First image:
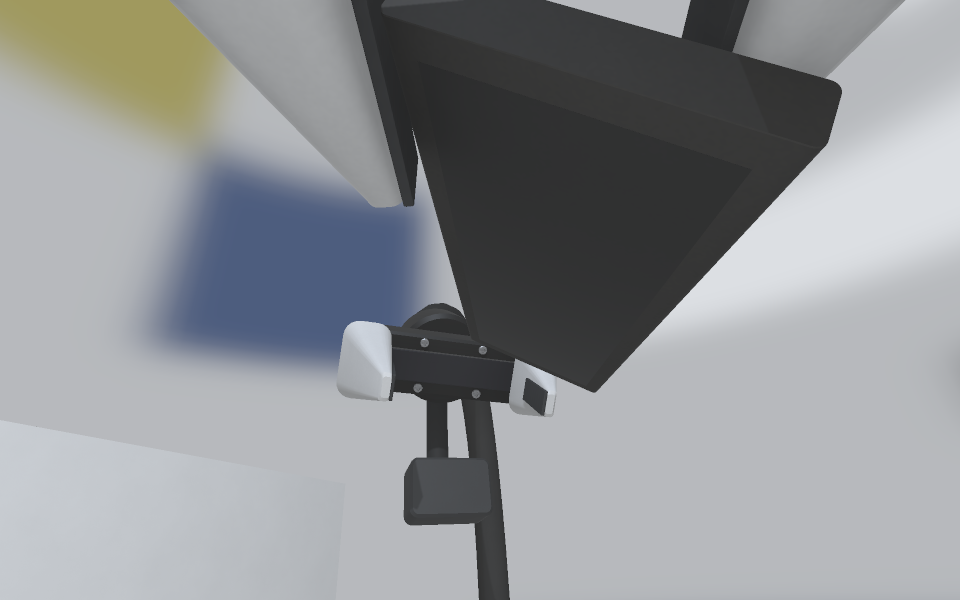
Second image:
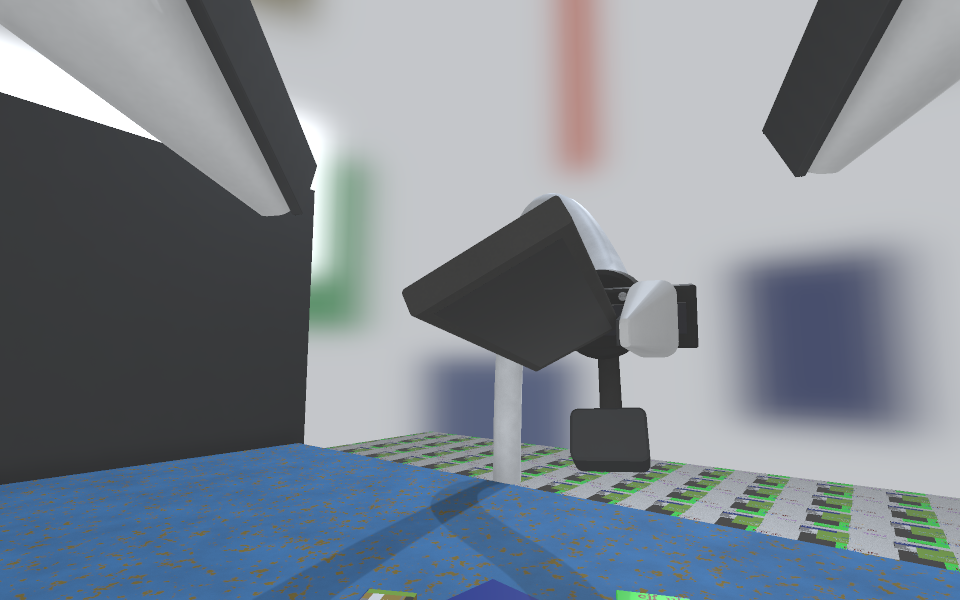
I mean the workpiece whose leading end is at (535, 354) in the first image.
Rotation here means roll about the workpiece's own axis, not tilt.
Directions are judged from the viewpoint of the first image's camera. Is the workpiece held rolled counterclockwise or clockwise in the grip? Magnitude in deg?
clockwise, 28°

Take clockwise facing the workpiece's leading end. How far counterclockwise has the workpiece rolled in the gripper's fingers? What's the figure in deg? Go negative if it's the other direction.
28

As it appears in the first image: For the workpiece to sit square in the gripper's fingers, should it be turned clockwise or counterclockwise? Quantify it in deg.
counterclockwise, 28°

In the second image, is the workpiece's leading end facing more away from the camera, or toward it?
toward

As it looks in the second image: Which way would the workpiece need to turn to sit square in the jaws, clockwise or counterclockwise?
clockwise
